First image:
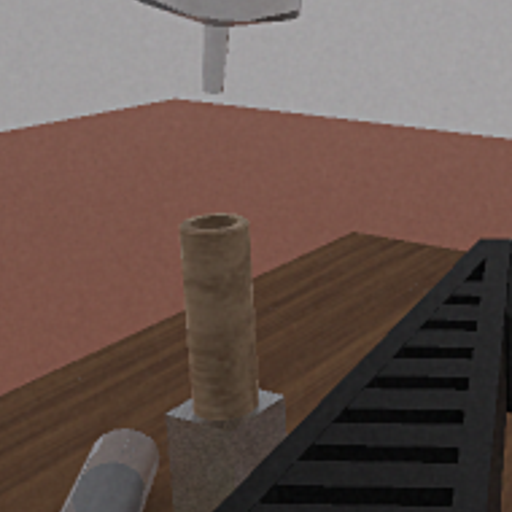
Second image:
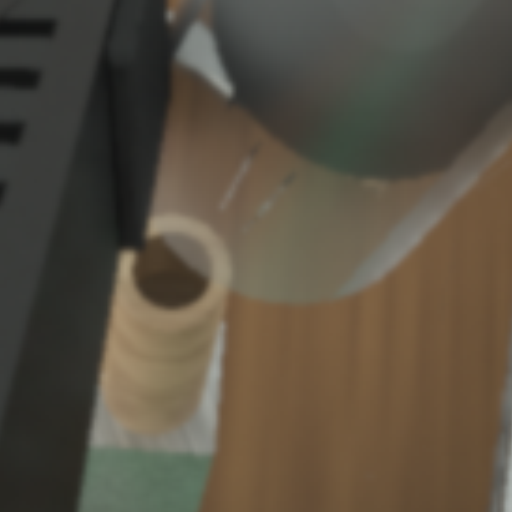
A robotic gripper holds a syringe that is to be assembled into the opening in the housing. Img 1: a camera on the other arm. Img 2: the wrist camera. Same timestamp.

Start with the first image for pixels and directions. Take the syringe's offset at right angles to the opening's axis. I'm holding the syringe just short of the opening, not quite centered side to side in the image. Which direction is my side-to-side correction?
Leftward.
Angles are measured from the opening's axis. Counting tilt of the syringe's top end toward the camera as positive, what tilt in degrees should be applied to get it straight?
-7°
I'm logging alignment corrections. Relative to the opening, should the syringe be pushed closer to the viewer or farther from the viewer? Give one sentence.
It should be pushed farther from the viewer.
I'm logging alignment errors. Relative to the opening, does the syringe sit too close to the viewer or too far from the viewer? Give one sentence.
It sits too close to the viewer.
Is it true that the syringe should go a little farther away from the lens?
Yes
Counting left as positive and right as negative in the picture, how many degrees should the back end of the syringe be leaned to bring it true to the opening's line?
7°
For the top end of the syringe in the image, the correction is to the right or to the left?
left
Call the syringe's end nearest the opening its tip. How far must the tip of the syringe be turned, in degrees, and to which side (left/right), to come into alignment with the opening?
7 degrees, right
